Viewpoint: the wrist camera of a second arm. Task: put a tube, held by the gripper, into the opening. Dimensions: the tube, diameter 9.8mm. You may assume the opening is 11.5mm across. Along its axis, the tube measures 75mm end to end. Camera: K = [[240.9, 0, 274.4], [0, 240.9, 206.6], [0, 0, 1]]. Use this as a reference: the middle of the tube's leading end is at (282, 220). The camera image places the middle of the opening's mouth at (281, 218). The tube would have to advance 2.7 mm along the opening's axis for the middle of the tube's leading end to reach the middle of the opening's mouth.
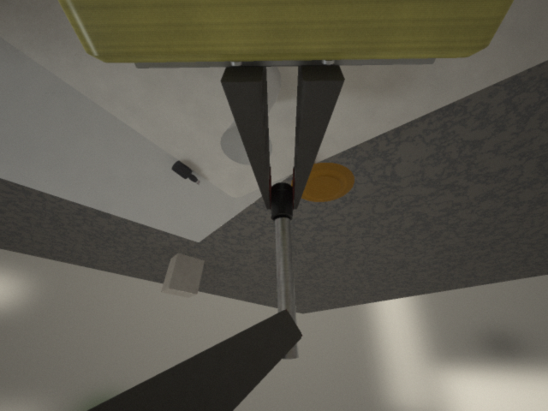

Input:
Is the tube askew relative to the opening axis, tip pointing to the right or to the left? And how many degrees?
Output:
3° left
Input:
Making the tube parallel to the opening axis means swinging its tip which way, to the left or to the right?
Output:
right
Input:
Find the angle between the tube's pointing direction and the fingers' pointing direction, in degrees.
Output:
59
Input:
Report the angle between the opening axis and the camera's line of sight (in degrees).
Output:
66
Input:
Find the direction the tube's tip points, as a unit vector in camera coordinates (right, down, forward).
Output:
[-0.03, -0.90, 0.44]
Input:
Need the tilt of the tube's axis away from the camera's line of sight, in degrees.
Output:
67
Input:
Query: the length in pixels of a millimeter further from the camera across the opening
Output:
0.6
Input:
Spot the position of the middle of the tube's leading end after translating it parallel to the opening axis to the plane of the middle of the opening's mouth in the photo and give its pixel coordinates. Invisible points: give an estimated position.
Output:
(282, 216)
